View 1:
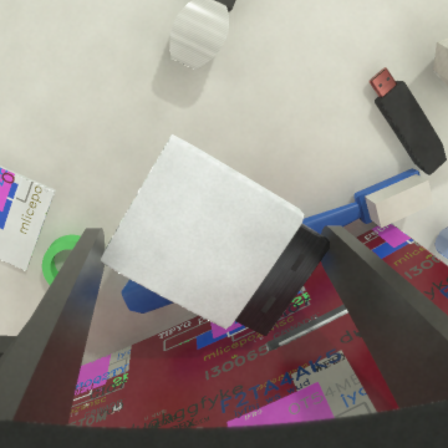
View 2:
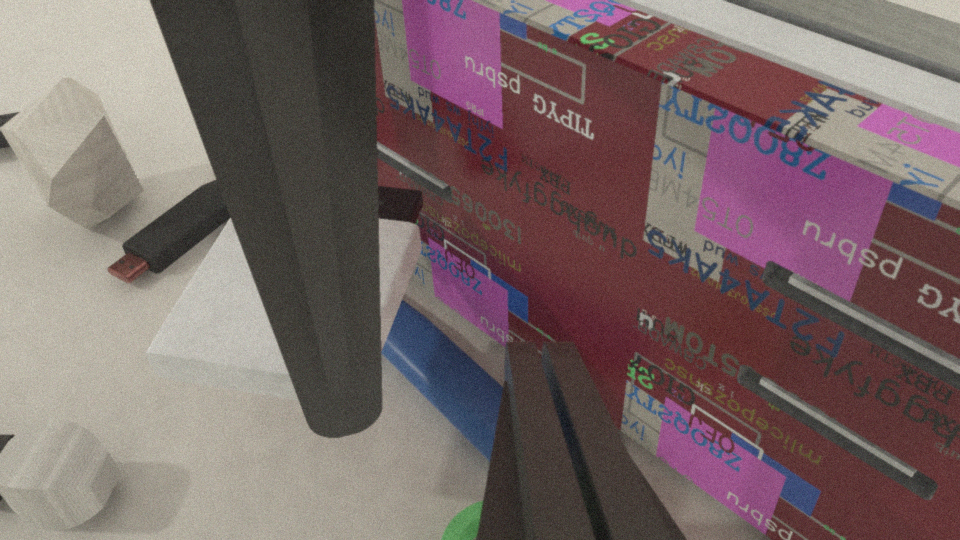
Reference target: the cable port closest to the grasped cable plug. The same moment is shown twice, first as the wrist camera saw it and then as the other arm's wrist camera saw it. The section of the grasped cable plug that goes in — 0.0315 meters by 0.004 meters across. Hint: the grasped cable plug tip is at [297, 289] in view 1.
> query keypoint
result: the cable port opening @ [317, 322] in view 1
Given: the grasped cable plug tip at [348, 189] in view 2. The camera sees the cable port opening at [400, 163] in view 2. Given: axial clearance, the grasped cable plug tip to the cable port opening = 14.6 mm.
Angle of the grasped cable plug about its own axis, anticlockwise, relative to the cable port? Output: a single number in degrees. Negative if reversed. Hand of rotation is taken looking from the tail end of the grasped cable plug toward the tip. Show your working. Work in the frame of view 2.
Across its tip, its midline runs from [277, 180] to [423, 197]
Matched to the cable port, that would run from [277, 181] to [423, 196]
So it's rolled about 1° clockwise
Final answer: -1
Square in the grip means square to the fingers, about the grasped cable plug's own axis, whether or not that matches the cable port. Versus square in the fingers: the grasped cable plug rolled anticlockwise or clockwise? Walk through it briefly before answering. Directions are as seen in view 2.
Across its tip, its midline runs from [277, 180] to [423, 197]
Square in the fingers, that would run from [278, 184] to [422, 194]
So it's rolled about 3° clockwise
Final answer: Clockwise
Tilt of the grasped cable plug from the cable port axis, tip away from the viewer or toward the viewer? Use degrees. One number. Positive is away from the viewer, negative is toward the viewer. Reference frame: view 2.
24
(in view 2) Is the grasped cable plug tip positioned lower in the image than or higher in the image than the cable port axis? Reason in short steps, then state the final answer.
Tip at [348, 189], cable port at [400, 163]
Gap along the axis ≈ 14.6 mm
Pushed straight in, it lands at [403, 157]
Its miss has a component of 4.1 px toward the top of the picture
Scale that way ≈ 4.73 px/mm
Offset = 4.1 / 4.73 = 0.9 mm
Final answer: Higher
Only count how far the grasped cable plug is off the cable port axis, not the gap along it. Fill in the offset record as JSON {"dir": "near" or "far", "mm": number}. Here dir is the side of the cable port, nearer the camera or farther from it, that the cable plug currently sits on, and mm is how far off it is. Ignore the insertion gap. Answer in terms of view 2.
{"dir": "near", "mm": 2.5}
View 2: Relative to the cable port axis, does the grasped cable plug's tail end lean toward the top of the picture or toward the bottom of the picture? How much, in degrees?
Down, 23°
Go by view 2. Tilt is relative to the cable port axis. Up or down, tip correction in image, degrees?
Down 23°
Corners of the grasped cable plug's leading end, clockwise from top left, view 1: [328, 238], [333, 243], [266, 337], [263, 330]
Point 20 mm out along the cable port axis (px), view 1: [292, 267]
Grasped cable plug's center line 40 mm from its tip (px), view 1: [167, 217]
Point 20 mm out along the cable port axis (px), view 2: [325, 207]
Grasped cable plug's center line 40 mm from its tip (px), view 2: [272, 337]
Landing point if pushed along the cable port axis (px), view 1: [315, 329]
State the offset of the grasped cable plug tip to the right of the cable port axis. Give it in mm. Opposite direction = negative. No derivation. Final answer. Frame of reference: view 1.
-1.2
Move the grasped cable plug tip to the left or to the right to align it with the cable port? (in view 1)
Right
